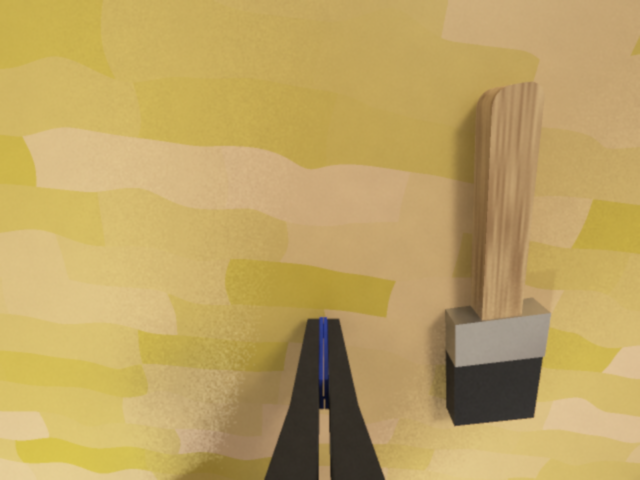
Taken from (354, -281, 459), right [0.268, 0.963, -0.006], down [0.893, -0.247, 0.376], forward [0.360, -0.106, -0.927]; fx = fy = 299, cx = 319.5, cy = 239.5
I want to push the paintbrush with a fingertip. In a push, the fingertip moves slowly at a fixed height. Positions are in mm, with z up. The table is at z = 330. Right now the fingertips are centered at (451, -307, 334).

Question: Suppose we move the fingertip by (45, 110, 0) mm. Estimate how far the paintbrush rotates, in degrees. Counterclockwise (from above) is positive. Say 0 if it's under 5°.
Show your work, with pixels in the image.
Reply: The push goes from (323, 330) to (547, 352).
In the image, it goes mostly right.
The center of mass is at (495, 312).
The push's line passes below the center of mass.
Pushing right, below the center of mass, turns it counterclockwise.
Answer: 34

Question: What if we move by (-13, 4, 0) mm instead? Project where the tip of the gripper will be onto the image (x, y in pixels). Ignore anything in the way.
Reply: (324, 307)
